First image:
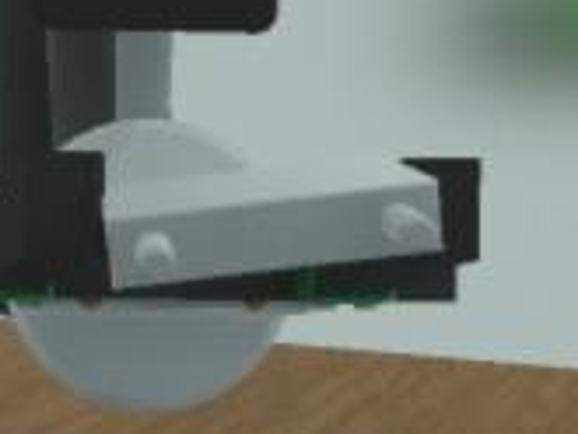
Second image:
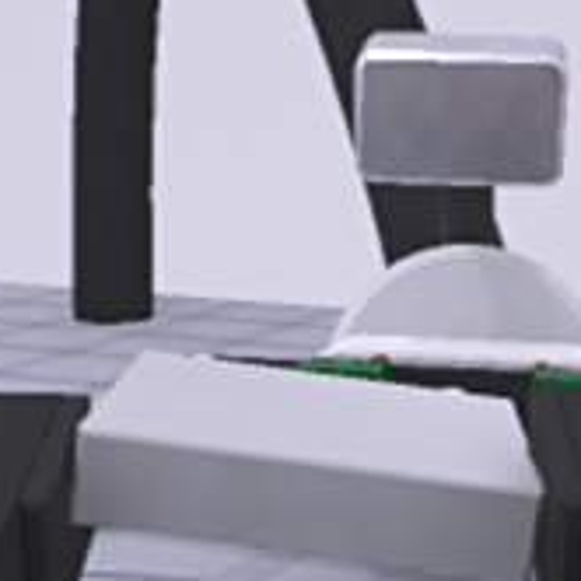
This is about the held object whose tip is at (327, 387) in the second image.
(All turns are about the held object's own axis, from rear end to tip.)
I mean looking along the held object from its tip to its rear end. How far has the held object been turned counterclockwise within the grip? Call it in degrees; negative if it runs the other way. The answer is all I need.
+8
